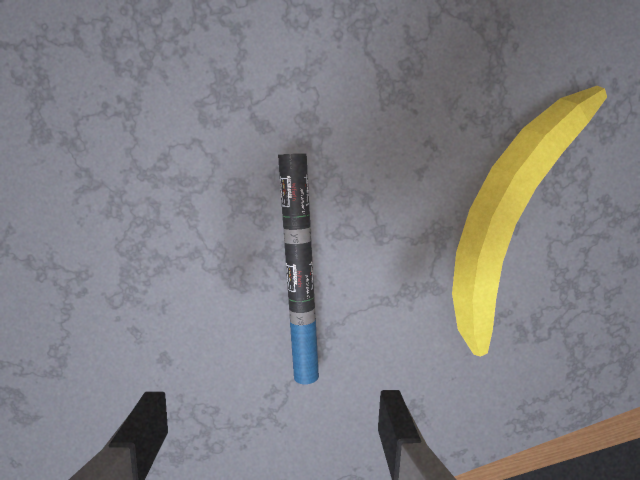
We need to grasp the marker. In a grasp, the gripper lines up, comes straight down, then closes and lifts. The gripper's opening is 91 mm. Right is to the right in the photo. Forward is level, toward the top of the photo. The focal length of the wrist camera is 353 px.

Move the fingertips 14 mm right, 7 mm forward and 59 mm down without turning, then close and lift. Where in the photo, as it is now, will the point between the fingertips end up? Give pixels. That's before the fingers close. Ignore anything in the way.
(304, 332)

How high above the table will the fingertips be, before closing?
20 mm

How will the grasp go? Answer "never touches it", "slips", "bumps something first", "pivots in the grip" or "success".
never touches it
